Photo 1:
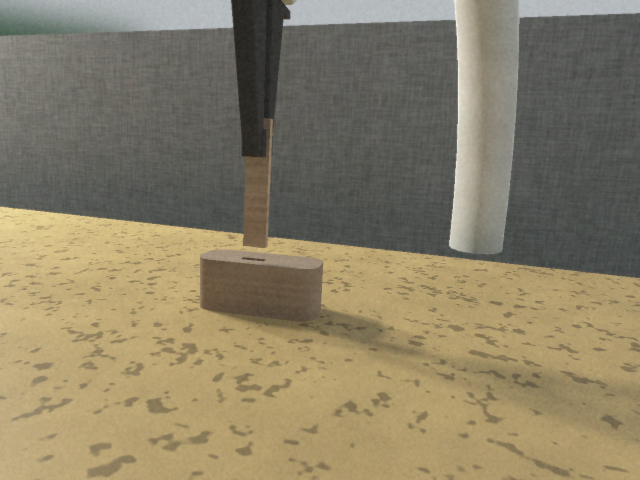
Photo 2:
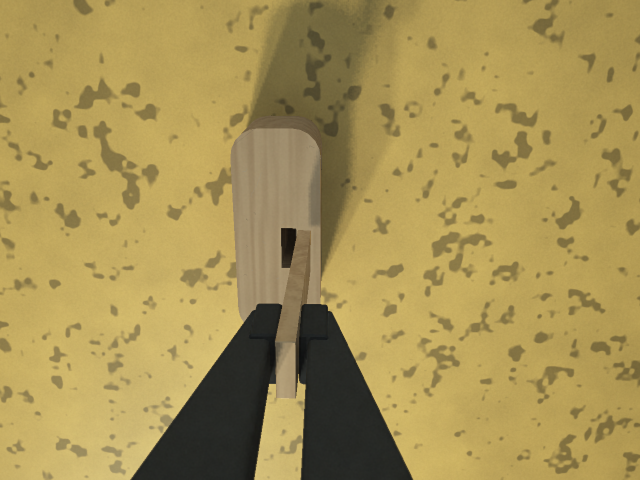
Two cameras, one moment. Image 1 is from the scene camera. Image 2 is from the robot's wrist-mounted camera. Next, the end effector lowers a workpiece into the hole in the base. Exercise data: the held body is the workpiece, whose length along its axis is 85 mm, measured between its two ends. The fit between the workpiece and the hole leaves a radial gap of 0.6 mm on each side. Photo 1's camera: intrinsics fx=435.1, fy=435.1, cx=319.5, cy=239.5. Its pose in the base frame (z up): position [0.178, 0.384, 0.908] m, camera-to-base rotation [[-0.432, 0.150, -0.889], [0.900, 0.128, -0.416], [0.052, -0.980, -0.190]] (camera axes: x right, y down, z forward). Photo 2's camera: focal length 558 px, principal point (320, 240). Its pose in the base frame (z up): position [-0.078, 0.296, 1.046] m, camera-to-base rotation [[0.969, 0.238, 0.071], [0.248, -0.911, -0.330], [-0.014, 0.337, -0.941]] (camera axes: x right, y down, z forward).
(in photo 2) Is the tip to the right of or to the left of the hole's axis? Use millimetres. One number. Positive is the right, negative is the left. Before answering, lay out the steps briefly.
Tip at (304, 249), hole at (288, 248)
Gap along the axis ≈ 10.9 mm
Pushed straight in, it lands at (305, 240)
Its miss has a component of 15.2 px to the right
Scale that way ≈ 2.46 px/mm
Offset = 15.2 / 2.46 = 6.2 mm
Final answer: +6.2
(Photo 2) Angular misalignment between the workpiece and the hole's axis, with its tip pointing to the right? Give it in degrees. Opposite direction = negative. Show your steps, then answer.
Tip at (304, 249)
50 mm back along its center line: (295, 306)
If it were straight, that would be at (297, 308)
The difference has a component of 2.3 px to the left
At about 3.31 px/mm, that's 2.3 / 3.31 = 0.7 mm
Its tail end leans asin(0.7 / 50) = 1° that way, so its tip points to the right
Final answer: +1
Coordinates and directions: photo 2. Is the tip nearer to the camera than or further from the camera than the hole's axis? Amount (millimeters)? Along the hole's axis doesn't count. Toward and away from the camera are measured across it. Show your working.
Photo 2: tip at (304, 249), hole at (288, 248)
Photo 1: tip at (255, 246), hole at (253, 259)
Let g be the gap along the axis, d the offset away from photo 2's camera, and s the offset to the right in photo 2
s ≈ 6.2 mm
In photo 2 it looks -0.6 mm out along the axis: 0.36 g + 0.93 d - 0.04 s = -0.6
In photo 1 it looks 8.8 mm out along the axis: 0.97 g + 0.11 d - 0.21 s = 8.8
Solving: g = 10.9 mm, d = -4.6 mm
Final answer: 4.6 mm nearer
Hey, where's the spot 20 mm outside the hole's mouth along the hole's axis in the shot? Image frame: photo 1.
(254, 231)
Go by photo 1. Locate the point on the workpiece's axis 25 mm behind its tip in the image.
(256, 210)
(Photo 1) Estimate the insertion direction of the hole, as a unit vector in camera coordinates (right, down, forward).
[-0.05, 0.98, 0.19]
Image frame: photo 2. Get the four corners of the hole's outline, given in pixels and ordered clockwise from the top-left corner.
(280, 228), (296, 228), (296, 267), (281, 267)
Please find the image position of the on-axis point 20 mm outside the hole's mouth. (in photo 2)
(285, 267)
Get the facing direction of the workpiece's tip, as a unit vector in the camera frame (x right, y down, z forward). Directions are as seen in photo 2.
[0.03, -0.33, 0.94]
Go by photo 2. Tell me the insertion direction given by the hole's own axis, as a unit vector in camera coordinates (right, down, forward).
[0.01, -0.34, 0.94]
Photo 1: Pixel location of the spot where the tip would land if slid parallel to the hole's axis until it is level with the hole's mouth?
(254, 261)
